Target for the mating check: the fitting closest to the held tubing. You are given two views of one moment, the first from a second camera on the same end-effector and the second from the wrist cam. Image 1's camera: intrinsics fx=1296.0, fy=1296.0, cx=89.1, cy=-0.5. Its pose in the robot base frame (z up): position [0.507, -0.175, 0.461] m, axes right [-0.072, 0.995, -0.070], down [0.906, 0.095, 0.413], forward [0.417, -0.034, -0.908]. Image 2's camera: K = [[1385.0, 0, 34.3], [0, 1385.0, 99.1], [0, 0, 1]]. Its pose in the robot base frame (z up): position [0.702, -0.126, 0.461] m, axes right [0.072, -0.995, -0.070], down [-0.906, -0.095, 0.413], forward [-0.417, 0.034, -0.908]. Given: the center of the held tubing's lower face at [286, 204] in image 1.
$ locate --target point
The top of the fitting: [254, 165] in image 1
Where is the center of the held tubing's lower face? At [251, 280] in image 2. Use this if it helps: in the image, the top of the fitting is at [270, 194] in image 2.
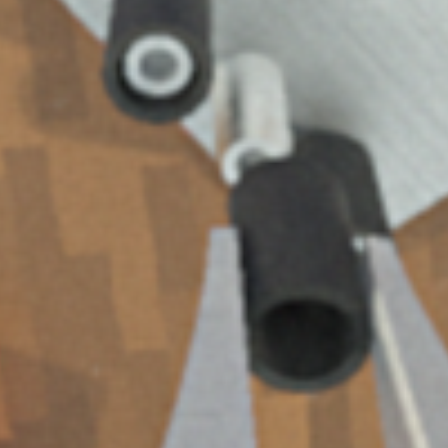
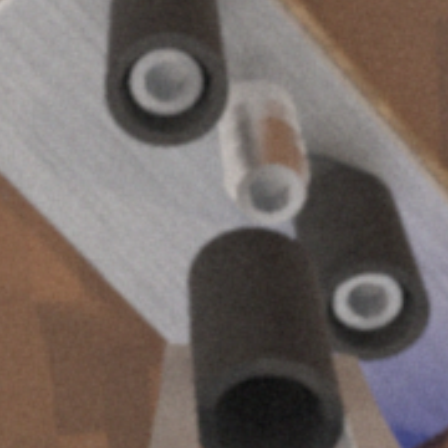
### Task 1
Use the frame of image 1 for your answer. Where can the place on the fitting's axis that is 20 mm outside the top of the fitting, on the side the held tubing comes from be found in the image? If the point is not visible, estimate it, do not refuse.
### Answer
[260, 240]

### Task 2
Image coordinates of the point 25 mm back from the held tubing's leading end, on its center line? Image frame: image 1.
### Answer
[301, 316]

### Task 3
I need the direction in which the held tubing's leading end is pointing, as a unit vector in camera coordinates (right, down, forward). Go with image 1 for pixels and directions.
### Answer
[0.06, -0.41, 0.91]

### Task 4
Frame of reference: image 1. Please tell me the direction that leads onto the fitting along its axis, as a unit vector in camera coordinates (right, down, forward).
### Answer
[0.07, -0.41, 0.91]

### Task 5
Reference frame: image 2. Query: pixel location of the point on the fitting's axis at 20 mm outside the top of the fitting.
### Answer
[283, 269]

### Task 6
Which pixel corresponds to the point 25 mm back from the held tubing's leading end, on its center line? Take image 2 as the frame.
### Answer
[265, 397]

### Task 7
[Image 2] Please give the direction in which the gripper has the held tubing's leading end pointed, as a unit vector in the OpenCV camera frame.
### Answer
[0.08, -0.41, 0.91]

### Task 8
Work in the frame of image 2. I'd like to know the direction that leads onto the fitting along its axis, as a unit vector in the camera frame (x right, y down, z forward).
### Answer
[0.07, -0.41, 0.91]

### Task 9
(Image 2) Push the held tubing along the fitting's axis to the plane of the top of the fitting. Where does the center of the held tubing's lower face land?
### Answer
[242, 218]

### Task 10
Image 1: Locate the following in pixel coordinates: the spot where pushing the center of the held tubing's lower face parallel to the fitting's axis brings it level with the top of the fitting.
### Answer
[278, 143]

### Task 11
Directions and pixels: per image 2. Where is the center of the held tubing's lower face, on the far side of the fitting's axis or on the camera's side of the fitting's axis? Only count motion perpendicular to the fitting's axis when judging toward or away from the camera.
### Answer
far side

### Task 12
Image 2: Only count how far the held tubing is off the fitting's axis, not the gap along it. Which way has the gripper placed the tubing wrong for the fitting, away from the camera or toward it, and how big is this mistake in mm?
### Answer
Away from the camera, 3.2 mm.

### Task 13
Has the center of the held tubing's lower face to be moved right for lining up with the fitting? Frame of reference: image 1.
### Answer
no

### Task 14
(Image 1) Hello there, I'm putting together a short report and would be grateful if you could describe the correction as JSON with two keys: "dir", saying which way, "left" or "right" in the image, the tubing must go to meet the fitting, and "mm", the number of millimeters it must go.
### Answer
{"dir": "left", "mm": 4.1}
